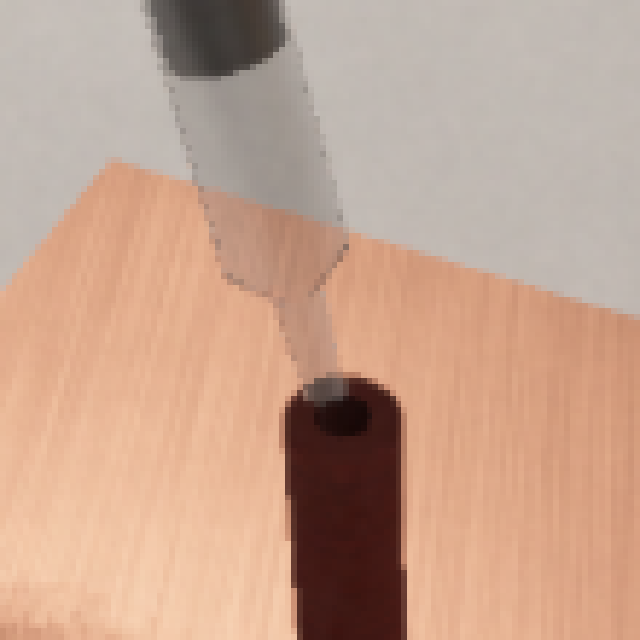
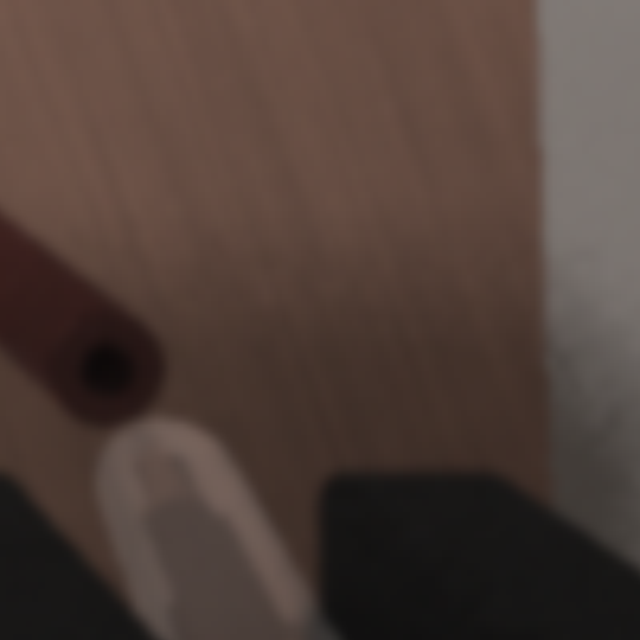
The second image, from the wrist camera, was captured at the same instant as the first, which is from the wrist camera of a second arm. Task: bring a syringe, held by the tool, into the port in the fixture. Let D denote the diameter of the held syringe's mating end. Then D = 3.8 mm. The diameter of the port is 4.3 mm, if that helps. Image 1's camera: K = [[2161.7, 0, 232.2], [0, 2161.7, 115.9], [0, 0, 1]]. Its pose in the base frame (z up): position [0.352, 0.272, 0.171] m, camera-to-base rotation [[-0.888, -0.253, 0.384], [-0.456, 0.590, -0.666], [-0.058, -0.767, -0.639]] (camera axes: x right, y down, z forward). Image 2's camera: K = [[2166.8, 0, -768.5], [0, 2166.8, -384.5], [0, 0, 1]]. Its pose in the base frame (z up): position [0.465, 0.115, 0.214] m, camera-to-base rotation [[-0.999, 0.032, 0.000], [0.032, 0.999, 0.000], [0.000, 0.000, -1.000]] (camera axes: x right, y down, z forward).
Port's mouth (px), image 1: (342, 416)
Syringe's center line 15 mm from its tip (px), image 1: (274, 214)
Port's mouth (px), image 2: (108, 370)
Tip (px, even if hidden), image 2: (147, 444)
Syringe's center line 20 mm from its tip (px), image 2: (185, 526)
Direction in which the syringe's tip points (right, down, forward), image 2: [0.28, 0.10, 0.95]
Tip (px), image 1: (325, 391)
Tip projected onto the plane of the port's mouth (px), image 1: (327, 448)
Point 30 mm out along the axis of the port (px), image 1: (331, 107)
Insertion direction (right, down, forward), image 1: [0.06, 0.77, 0.64]

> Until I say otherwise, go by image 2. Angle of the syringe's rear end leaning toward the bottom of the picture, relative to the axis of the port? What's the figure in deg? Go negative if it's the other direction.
-6

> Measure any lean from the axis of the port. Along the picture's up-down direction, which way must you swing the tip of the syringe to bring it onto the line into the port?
Upward
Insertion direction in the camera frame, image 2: [0.00, 0.00, 1.00]

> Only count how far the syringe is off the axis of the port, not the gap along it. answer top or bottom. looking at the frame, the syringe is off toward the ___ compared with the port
bottom

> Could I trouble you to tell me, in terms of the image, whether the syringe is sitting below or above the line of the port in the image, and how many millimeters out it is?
Below, 3 mm
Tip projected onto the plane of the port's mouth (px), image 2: (113, 413)

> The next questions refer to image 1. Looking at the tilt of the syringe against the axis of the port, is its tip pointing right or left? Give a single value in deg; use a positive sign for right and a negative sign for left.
11

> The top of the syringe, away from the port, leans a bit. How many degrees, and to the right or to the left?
11° to the left
